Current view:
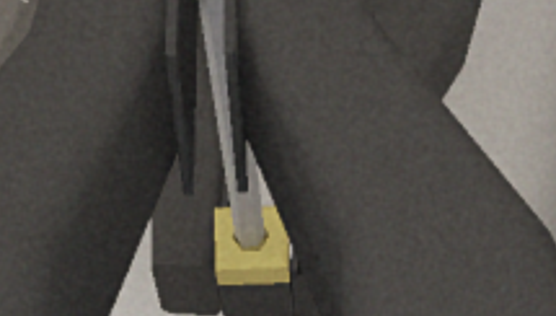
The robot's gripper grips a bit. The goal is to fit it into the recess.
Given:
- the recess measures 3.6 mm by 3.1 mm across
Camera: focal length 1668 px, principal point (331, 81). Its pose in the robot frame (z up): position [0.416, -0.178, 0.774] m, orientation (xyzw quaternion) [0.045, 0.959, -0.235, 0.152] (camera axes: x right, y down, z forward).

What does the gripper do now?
It's lined up and straight, so guide it straight in.

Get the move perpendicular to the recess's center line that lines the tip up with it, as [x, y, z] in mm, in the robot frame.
[-0.1, 0.0, 0.0]

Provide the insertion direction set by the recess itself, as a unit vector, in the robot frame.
[0.31, 0.00, -0.95]

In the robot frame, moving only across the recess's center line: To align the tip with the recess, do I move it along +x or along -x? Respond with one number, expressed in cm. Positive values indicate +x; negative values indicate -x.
-0.01
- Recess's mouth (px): (250, 235)
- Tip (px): (250, 235)
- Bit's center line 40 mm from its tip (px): (224, 41)
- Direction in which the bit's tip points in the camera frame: [0.01, 0.46, 0.89]
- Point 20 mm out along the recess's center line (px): (239, 150)

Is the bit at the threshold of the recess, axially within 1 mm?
Yes
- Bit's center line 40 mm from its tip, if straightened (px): (224, 41)
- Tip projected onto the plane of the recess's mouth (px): (250, 235)
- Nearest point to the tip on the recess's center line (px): (250, 235)
